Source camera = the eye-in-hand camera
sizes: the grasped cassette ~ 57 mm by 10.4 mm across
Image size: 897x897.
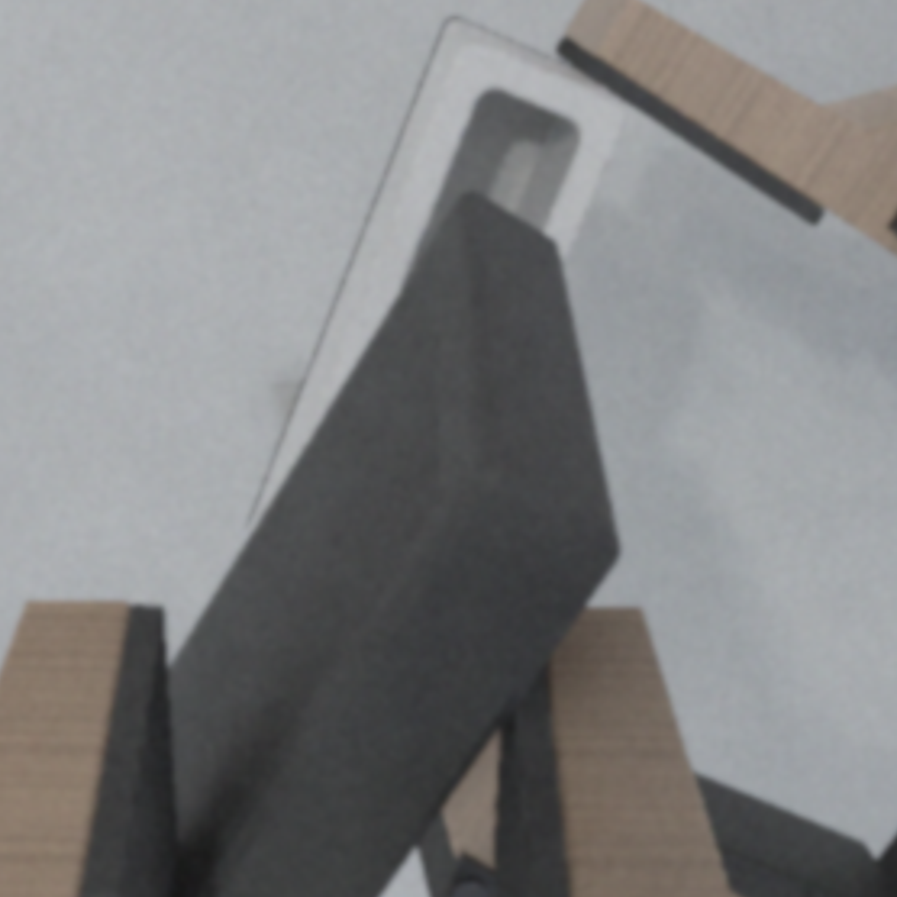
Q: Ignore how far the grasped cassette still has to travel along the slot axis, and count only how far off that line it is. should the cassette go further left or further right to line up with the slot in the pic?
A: further right
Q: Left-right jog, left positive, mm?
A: -8.9 mm
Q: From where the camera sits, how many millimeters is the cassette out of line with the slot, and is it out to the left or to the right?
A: 8.9 mm, to the left
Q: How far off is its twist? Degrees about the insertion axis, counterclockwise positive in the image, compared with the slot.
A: -9
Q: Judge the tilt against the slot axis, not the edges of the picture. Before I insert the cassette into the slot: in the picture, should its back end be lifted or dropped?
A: Lifted
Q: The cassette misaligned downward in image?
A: Yes
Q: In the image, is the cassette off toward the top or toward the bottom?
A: Bottom
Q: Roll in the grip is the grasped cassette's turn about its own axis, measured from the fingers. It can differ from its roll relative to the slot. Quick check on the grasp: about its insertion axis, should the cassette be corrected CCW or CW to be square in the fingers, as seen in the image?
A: CCW
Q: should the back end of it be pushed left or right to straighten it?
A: right
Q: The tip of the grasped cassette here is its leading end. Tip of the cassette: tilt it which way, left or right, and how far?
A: 3° to the left
